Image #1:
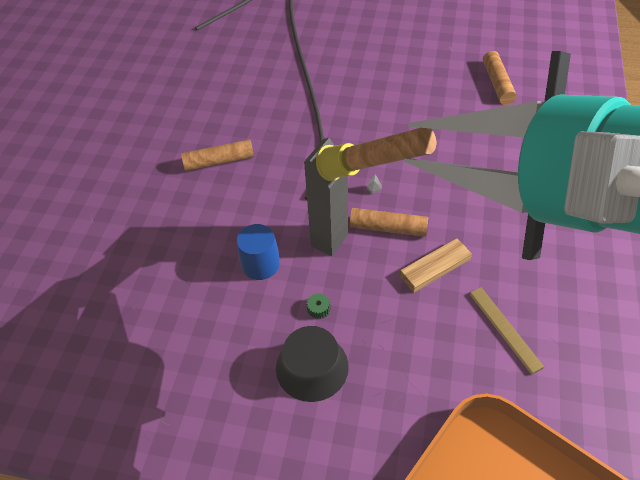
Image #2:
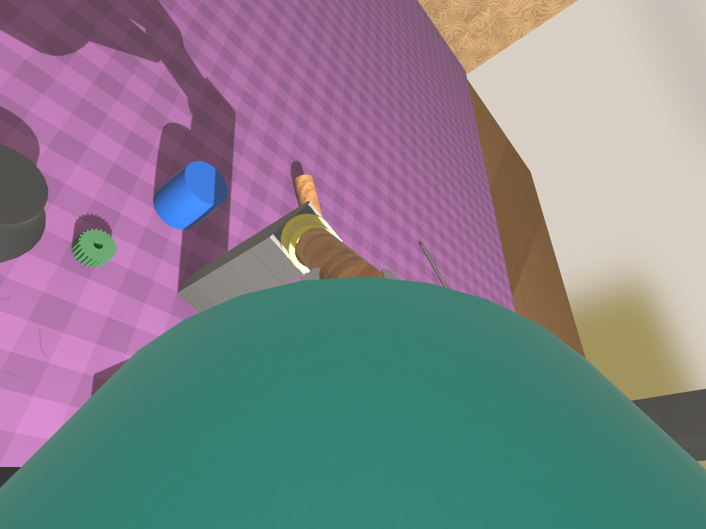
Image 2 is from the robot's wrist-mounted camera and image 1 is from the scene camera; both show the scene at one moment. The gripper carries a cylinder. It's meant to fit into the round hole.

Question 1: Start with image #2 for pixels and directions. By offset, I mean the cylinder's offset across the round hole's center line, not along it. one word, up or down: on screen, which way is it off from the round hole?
up
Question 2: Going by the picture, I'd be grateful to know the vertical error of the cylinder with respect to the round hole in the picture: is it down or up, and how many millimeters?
Up, 3.9 mm
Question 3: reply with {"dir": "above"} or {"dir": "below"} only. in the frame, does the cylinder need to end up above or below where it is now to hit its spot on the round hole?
{"dir": "below"}
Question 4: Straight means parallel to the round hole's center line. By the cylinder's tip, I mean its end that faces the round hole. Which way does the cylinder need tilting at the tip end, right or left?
Right
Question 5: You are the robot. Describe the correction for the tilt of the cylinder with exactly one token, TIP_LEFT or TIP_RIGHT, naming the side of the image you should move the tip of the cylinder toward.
TIP_RIGHT
